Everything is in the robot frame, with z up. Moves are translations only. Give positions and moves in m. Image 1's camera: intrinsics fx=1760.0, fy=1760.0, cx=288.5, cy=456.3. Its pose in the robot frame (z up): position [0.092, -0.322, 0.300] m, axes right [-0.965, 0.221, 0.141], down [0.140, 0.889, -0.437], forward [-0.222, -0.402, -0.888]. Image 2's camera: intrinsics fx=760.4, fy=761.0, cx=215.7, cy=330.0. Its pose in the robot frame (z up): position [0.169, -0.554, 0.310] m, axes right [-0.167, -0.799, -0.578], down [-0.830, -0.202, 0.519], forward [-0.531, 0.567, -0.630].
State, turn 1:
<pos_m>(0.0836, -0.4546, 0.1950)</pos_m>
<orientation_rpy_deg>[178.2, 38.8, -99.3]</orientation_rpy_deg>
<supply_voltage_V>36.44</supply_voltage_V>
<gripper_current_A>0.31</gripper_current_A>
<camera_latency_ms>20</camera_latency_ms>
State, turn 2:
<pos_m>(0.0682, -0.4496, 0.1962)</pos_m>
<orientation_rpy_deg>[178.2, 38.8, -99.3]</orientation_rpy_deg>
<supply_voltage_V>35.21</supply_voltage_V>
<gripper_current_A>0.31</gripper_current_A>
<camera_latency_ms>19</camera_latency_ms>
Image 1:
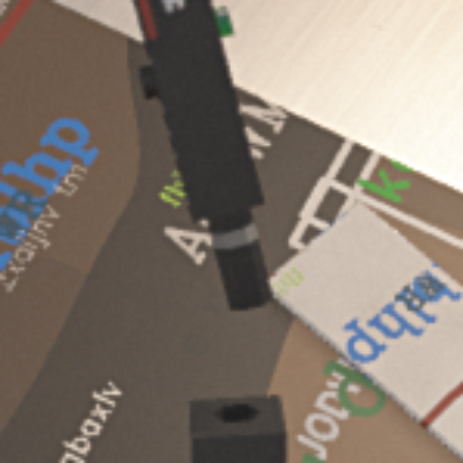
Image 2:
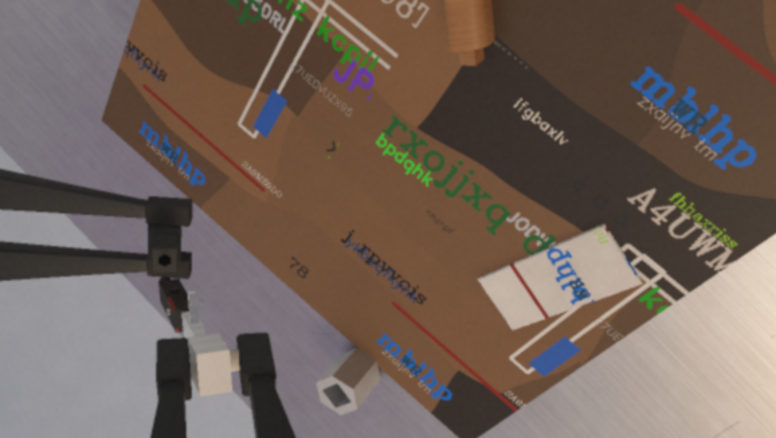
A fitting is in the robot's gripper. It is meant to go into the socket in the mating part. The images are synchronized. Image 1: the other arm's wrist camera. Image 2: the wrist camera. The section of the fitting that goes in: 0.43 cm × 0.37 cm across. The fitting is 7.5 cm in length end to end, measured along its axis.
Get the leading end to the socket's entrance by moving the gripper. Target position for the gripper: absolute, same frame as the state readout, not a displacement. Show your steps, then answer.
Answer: Now at (0.0682, -0.4496, 0.1962)
Move by (0.0019, 0.0067, -0.0087)
x: 0.0682 + 0.0019 = 0.0701
y: -0.4496 + 0.0067 = -0.4429
z: 0.1962 - 0.0087 = 0.1875
=> (0.0701, -0.4429, 0.1875)

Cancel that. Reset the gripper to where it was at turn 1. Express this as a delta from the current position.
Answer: (0.0154, -0.0050, -0.0012)

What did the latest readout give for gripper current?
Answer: 0.31 A
